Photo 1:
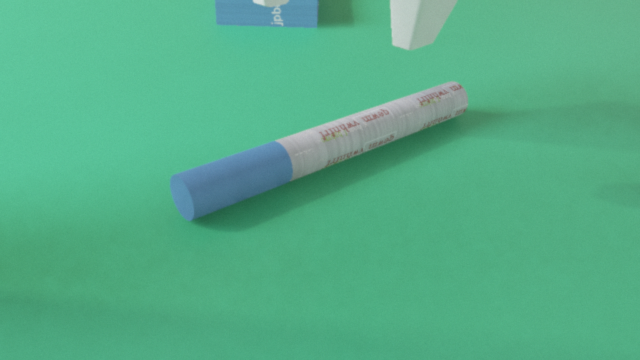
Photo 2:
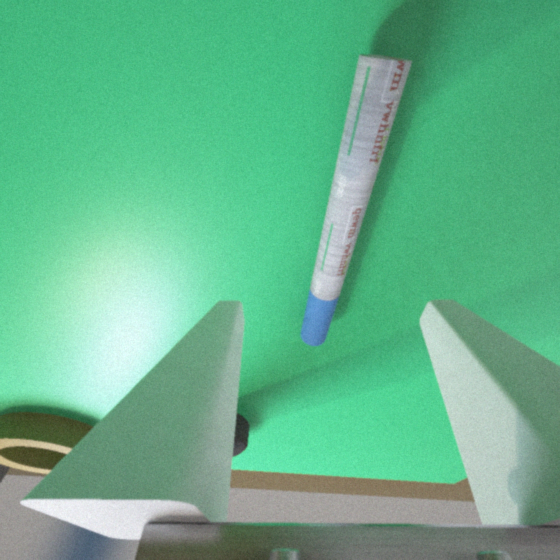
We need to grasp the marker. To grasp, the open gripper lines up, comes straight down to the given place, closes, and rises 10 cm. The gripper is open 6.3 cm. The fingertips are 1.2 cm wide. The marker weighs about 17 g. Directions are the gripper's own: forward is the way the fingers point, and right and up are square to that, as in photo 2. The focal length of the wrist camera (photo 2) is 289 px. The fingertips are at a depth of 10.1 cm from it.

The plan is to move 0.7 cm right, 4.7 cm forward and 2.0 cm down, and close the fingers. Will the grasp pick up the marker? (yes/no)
yes
